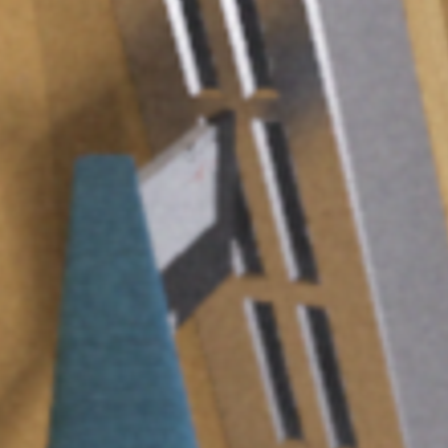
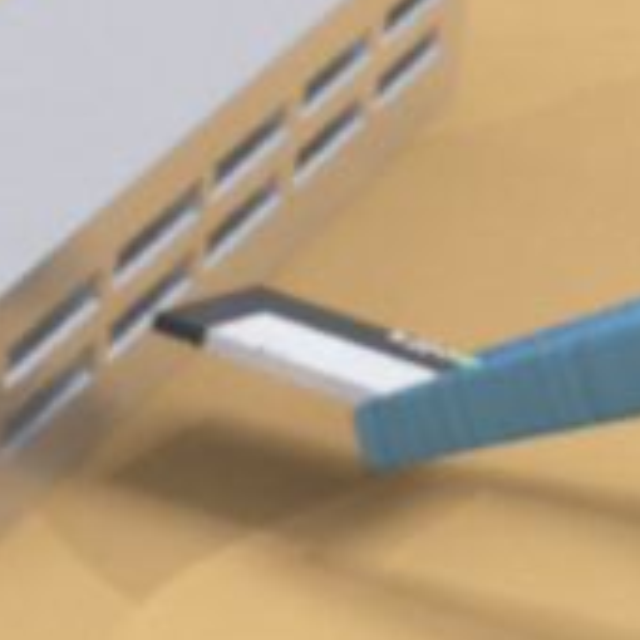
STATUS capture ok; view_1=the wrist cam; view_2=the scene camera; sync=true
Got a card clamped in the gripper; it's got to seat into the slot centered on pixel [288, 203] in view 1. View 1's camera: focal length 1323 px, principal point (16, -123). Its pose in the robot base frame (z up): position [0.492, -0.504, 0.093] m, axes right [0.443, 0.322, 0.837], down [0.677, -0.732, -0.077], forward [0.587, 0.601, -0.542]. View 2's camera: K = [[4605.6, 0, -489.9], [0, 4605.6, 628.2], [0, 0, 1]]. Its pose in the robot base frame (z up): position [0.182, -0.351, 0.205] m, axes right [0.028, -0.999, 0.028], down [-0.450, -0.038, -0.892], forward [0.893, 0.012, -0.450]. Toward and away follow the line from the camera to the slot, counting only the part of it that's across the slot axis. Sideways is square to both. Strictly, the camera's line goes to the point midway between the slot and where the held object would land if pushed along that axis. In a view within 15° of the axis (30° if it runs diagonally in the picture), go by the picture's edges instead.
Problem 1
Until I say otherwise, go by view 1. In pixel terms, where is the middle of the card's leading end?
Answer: (228, 190)
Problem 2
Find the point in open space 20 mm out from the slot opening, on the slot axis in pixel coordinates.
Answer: (238, 289)
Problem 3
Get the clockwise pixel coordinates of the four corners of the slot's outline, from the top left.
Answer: (258, 125), (280, 125), (316, 280), (294, 278)
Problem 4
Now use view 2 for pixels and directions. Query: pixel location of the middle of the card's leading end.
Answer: (203, 306)
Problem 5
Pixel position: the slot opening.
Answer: (159, 232)
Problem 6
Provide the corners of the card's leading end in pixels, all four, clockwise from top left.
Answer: (153, 310), (256, 283), (252, 301), (148, 329)
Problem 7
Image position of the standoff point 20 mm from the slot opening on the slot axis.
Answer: (335, 269)
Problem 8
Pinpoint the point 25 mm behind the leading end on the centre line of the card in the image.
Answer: (412, 379)
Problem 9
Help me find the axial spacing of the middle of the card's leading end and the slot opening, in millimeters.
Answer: 8.2 mm
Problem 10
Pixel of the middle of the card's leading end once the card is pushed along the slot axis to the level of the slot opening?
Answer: (132, 290)
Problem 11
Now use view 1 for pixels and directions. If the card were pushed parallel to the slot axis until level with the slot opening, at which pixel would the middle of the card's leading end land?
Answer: (249, 158)
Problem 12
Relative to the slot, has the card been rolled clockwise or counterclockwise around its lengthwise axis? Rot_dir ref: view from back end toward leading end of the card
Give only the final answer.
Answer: clockwise
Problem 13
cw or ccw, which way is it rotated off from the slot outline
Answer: cw
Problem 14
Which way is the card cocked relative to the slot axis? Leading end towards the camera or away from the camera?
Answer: away
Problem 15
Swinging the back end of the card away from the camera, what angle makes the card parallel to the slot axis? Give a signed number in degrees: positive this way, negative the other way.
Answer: 6
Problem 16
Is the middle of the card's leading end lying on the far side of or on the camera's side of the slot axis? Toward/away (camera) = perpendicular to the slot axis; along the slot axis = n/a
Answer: camera's side
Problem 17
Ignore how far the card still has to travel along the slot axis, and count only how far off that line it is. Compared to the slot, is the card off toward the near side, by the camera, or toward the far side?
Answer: Toward the near side, 3.1 mm.
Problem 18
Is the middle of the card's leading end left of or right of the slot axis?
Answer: left
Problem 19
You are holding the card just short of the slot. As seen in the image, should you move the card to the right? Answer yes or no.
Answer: Yes
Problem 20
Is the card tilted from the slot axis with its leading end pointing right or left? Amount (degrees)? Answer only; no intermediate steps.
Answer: right, 8 degrees
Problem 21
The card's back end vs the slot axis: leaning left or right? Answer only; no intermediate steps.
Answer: left
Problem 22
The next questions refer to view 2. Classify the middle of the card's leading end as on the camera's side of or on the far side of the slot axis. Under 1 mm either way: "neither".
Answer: camera's side
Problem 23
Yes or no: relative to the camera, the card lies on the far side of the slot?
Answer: No
